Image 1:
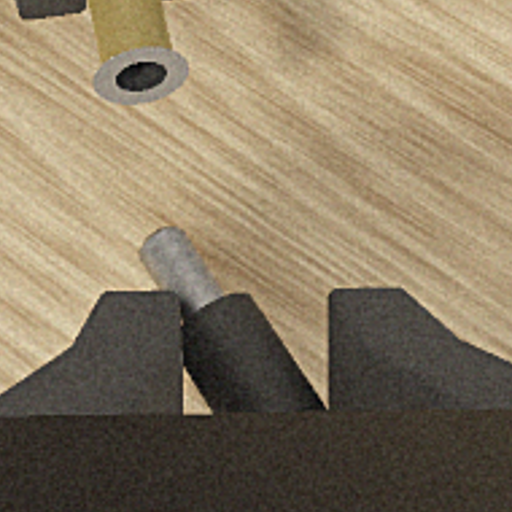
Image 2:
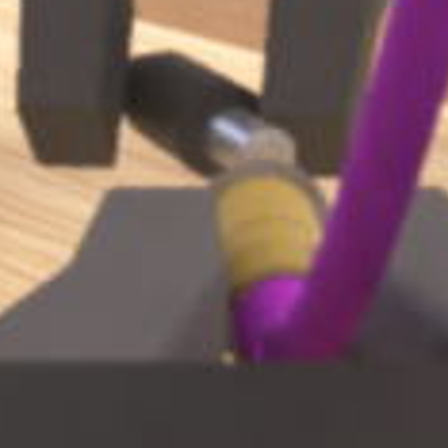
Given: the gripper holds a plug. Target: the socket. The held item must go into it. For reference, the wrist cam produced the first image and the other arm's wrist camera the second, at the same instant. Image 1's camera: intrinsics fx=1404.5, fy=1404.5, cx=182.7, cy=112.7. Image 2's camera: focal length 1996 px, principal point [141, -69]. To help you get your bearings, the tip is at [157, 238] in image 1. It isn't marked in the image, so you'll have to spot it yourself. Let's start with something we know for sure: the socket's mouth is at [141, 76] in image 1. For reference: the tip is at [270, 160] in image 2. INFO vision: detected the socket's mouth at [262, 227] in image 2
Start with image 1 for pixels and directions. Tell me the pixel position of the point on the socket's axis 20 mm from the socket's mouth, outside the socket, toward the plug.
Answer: [174, 231]
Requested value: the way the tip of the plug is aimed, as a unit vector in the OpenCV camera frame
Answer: [-0.50, -0.72, 0.48]
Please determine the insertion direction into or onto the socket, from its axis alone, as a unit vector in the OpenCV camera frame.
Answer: [-0.19, -0.82, 0.53]
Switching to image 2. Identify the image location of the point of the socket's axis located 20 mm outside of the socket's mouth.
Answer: [249, 165]
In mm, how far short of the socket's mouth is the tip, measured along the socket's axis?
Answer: 20.6 mm
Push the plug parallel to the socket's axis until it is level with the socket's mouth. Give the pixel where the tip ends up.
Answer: [287, 223]
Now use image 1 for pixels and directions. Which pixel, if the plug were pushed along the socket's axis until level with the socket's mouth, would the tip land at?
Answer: [124, 77]
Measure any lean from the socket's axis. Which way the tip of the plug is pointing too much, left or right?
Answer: It points too much to the left.
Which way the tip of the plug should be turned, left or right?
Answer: It should be turned to the right.
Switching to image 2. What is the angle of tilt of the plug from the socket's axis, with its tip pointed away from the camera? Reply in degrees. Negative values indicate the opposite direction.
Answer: 5
